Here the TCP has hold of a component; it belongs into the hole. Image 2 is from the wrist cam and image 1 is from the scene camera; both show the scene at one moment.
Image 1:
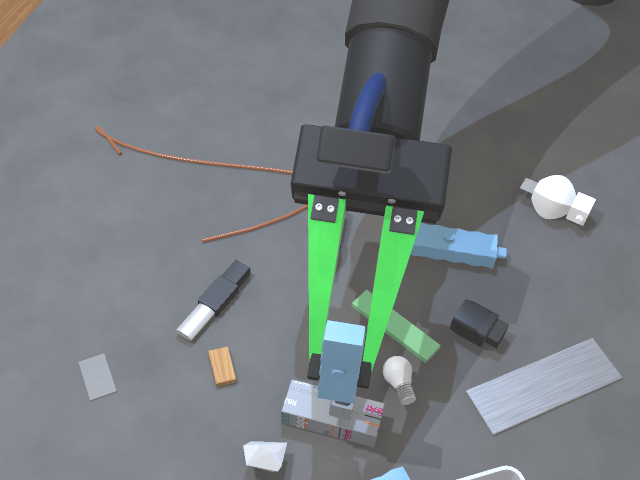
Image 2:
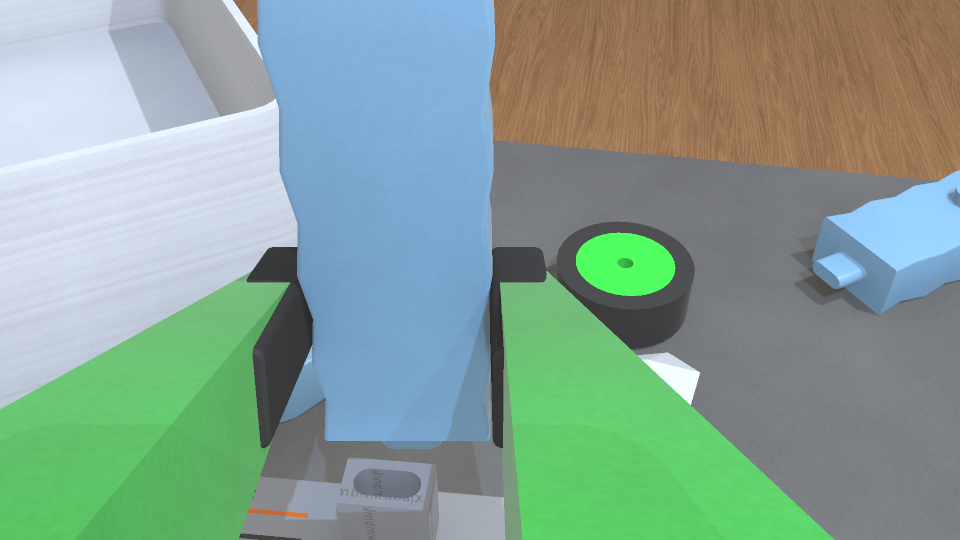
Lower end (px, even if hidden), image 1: (336, 396)
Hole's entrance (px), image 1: (342, 401)
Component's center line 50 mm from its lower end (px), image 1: (341, 359)
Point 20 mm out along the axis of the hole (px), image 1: (344, 387)
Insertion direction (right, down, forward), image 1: [-0.05, 0.62, 0.79]
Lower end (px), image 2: (412, 439)
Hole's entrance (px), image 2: (387, 483)
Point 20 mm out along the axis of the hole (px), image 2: (378, 404)
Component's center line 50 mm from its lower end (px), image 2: (394, 191)
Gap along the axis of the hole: 8.9 mm
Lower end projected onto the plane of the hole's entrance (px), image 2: (415, 472)
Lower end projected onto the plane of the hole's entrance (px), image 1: (335, 403)

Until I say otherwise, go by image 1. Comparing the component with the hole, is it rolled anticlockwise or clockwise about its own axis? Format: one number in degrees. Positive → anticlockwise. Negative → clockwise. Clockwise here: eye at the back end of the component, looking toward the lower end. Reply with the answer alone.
5.9

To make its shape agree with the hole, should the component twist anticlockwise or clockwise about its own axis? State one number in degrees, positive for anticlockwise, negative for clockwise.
-5.9

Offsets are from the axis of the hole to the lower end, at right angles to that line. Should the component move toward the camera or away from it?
away

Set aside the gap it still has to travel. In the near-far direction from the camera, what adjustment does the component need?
Move it farther from the camera.

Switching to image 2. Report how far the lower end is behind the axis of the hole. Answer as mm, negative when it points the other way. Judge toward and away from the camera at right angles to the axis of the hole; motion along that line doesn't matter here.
1.5

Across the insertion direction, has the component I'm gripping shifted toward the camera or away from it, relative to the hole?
It has shifted away from the camera.

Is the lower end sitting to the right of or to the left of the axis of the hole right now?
Right
